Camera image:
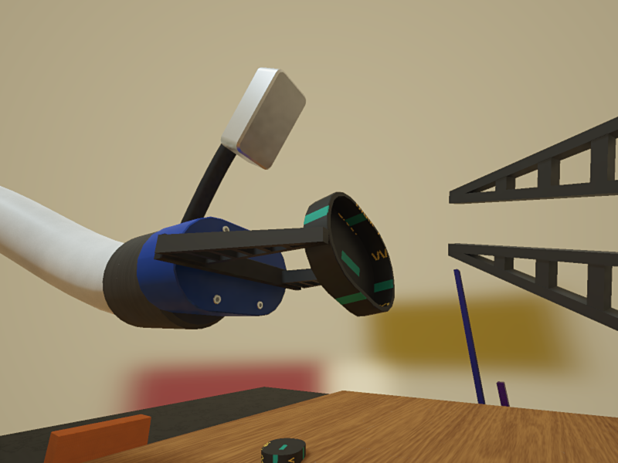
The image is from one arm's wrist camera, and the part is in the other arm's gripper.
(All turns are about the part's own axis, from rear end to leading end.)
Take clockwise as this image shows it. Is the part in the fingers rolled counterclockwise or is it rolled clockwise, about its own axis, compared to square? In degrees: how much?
Clockwise, 24 degrees
